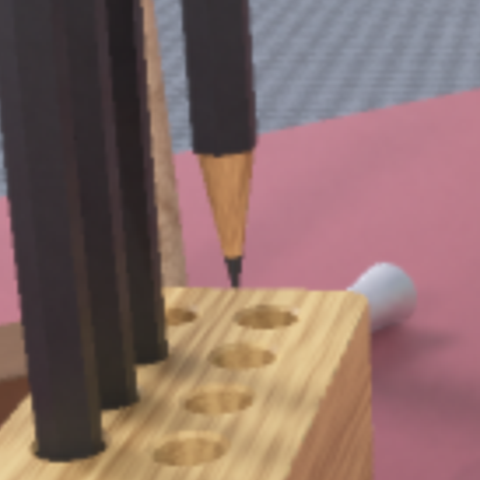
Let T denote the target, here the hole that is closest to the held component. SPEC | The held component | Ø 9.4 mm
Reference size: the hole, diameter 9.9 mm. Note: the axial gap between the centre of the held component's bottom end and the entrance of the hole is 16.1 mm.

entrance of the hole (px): [218, 398]
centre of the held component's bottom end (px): [235, 288]
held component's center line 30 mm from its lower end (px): [220, 81]
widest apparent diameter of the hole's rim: 68 px
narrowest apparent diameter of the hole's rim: 27 px
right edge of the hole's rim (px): [252, 396]
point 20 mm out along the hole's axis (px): [209, 266]
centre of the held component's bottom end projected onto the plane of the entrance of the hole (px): [242, 393]
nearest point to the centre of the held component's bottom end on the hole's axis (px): [210, 293]
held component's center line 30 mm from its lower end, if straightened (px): [223, 80]
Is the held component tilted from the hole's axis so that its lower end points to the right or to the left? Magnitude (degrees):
right, 0.8°
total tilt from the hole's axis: 1.5°
